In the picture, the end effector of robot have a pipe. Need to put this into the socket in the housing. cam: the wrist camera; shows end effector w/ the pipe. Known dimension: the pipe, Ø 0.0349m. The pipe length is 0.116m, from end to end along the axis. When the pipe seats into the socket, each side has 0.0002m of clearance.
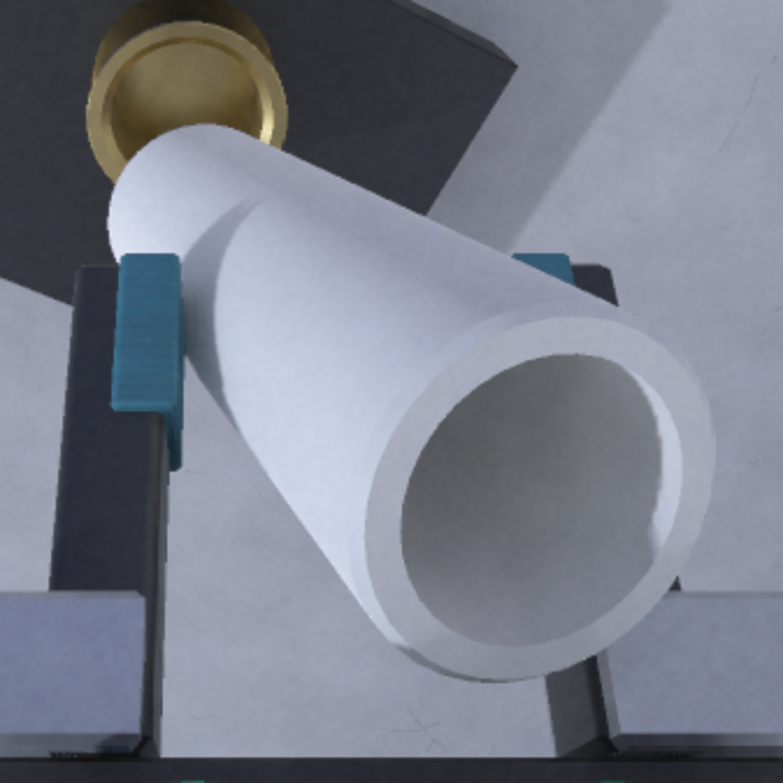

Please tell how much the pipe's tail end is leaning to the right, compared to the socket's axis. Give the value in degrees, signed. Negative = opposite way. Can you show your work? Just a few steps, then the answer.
Tip at (202, 219)
50 mm back along its center line: (290, 292)
If it were straight, that would be at (216, 362)
The difference has a component of 79.5 px to the right
At about 7.08 px/mm, that's 79.5 / 7.08 = 11.2 mm
Its tail end leans asin(11.2 / 50) = 13° that way, so its tip points to the left
Answer: 13
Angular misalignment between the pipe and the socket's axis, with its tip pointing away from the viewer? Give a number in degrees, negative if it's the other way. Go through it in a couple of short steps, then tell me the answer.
Tip at (202, 219)
50 mm back along its center line: (290, 292)
If it were straight, that would be at (216, 362)
The difference has a component of 55.8 px toward the viewer
At about 6.15 px/mm, that's 55.8 / 6.15 = 9.1 mm
Its tail end leans asin(9.1 / 50) = 10° that way, so its tip points away from the viewer
Answer: 10
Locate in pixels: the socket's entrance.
(187, 121)
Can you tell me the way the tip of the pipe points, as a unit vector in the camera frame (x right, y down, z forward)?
[-0.27, -0.22, 0.94]
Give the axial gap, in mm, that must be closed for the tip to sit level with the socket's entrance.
55.1 mm
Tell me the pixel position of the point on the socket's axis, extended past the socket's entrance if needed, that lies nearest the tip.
(195, 219)
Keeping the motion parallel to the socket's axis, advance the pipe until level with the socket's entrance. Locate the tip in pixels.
(193, 121)
